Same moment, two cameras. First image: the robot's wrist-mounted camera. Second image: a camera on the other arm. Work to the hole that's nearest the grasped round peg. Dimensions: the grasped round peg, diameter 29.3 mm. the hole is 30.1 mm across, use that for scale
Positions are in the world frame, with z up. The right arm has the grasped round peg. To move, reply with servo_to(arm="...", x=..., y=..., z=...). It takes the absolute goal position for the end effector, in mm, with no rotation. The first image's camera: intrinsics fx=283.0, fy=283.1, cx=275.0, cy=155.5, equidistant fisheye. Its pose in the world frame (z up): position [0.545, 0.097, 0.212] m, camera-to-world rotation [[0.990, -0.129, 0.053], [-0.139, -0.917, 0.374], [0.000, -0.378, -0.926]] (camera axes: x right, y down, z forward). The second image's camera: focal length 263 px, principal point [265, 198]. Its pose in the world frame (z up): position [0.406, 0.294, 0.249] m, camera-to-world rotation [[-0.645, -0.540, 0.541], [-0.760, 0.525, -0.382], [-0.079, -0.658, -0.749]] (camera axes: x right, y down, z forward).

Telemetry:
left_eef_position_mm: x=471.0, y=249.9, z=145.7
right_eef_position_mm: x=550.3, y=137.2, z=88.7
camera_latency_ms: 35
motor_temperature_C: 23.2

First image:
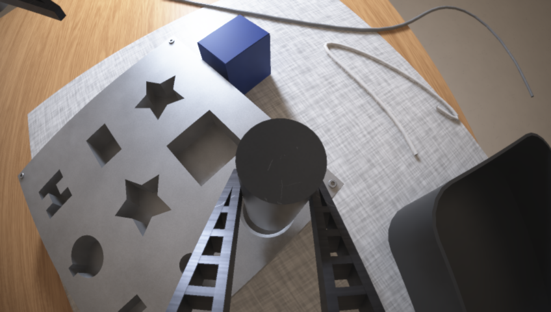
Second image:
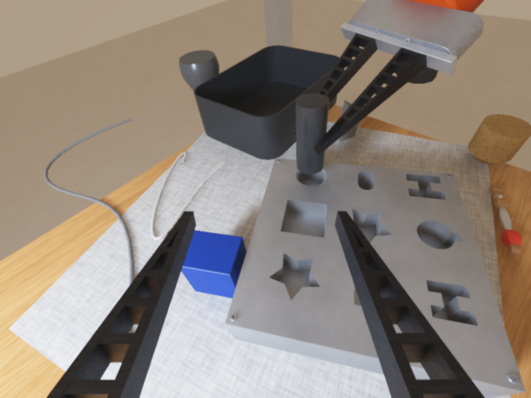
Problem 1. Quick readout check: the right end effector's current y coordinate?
137.2
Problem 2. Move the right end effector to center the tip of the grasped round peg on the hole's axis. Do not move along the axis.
servo_to(arm="right", x=547.4, y=137.3, z=88.7)
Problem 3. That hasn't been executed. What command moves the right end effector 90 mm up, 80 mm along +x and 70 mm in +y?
servo_to(arm="right", x=630.3, y=207.2, z=178.7)
